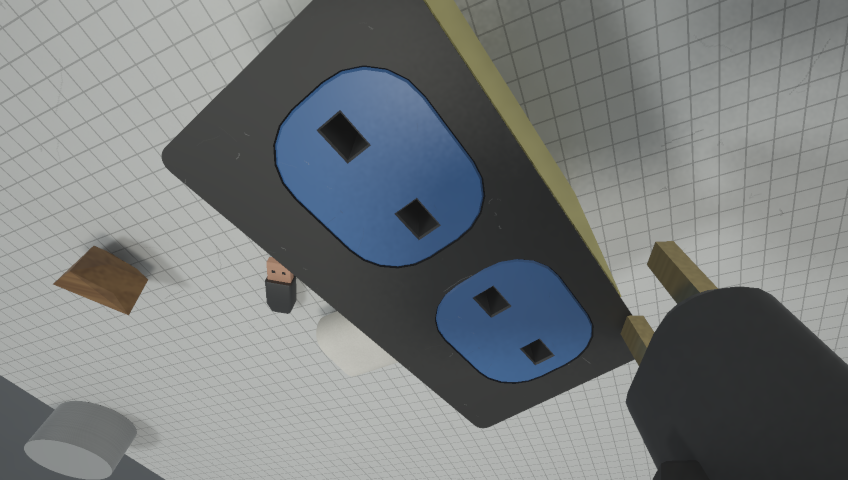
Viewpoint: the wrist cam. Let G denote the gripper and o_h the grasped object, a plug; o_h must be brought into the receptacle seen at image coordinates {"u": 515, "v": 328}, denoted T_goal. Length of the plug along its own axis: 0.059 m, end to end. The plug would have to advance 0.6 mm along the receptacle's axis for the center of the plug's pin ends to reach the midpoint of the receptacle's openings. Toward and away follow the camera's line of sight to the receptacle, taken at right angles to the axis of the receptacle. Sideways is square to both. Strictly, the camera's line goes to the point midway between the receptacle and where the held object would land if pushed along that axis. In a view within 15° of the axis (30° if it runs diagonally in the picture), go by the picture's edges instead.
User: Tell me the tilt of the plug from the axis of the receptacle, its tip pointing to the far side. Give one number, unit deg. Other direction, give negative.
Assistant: -1.9
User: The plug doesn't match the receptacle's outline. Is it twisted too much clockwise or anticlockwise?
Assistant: clockwise
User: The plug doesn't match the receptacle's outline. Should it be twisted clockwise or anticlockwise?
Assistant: anticlockwise
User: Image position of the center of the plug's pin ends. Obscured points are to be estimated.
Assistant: [643, 289]
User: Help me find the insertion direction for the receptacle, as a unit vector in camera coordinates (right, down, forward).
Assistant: [-0.03, -0.54, 0.84]
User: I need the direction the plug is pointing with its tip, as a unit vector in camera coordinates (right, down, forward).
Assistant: [-0.04, -0.57, 0.82]
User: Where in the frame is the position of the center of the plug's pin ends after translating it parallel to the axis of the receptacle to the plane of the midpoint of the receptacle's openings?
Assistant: [642, 288]
